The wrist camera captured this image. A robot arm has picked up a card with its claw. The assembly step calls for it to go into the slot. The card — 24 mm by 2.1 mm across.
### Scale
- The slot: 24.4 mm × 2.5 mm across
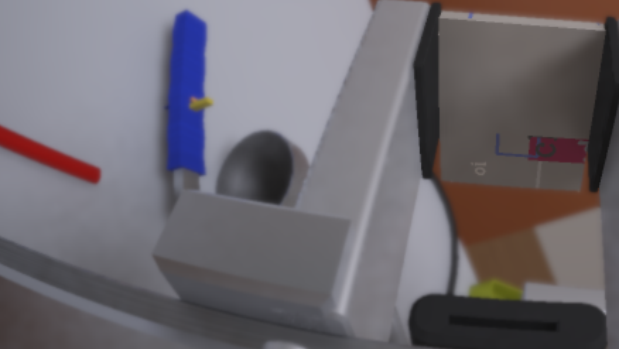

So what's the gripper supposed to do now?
It's lined up and straight, so push it straight in.
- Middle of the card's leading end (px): (510, 183)
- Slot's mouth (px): (502, 323)
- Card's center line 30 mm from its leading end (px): (521, 31)
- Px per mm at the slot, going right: 4.5
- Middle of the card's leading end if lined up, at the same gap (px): (510, 183)
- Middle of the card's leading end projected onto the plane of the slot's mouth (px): (502, 323)
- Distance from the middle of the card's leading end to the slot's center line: 0 mm
